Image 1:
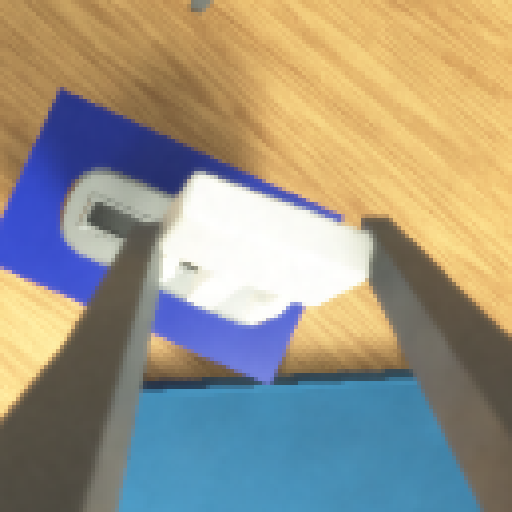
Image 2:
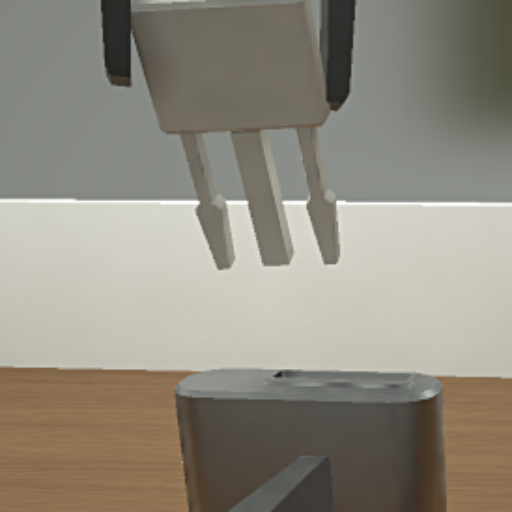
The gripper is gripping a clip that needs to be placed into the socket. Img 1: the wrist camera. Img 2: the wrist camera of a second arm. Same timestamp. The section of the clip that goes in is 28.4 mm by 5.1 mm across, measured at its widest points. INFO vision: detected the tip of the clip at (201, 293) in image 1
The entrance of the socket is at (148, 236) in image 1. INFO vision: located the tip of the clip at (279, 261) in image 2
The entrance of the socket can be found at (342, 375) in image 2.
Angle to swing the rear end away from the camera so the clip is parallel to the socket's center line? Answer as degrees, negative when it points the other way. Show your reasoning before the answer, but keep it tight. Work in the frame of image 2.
If it were straight, the clip would be seen about 82° from end-on
It's seen about 64° from end-on
Its rear end leans 82 - 64 = 18° closer to the camera, so its tip points farther from the camera
Answer: +18
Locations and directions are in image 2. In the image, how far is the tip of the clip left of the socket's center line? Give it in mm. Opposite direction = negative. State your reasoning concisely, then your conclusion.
Tip at (279, 261), socket at (342, 375)
Gap along the axis ≈ 23.1 mm
Pushed straight in, it lands at (288, 367)
Its miss has a component of 53.6 px left
Scale that way ≈ 4.72 px/mm
Offset = 53.6 / 4.72 = 11.4 mm
Answer: +11.4
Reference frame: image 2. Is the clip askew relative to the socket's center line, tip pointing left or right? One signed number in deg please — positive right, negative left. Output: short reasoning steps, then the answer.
Tip at (279, 261)
50 mm back along its center line: (220, 12)
If it were straight, that would be at (257, 3)
The difference has a component of 34.3 px left
At about 5.49 px/mm, that's 34.3 / 5.49 = 6.2 mm
Its rear end leans asin(6.2 / 50) = 7° that way, so its tip points right
Answer: +7
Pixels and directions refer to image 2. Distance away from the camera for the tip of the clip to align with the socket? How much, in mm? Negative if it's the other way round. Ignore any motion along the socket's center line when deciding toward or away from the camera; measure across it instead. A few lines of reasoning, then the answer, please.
Tip at (279, 261), socket at (342, 375)
Gap along the axis ≈ 23.1 mm
Pushed straight in, it lands at (288, 367)
Its miss has a component of 10.9 px farther from the camera
Scale that way ≈ 1.13 px/mm
Offset = 10.9 / 1.13 = 9.6 mm
Answer: -9.6
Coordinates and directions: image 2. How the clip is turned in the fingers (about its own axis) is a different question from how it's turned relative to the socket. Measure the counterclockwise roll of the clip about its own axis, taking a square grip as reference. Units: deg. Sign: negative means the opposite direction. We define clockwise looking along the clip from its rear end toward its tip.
-17
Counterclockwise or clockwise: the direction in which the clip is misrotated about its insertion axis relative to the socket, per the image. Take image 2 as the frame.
counterclockwise
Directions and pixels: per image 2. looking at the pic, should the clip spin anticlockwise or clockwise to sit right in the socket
clockwise
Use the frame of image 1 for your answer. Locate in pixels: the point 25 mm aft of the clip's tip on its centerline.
(234, 265)
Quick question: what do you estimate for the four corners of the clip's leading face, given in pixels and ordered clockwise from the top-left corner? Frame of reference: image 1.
(147, 261), (261, 301), (254, 324), (140, 284)
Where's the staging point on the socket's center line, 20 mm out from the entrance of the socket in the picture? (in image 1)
(151, 241)
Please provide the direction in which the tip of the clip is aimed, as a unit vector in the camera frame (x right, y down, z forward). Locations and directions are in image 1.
[-0.23, 0.26, 0.94]
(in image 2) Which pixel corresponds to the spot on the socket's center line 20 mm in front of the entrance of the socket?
(336, 281)
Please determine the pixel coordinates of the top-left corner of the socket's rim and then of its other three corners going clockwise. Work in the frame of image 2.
(271, 377), (280, 370), (412, 373), (406, 380)
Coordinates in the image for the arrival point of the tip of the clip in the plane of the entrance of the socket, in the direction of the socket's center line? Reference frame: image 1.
(192, 282)
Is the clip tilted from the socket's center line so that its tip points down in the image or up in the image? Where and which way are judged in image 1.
Down
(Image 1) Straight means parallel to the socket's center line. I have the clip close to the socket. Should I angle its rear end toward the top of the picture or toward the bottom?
Bottom
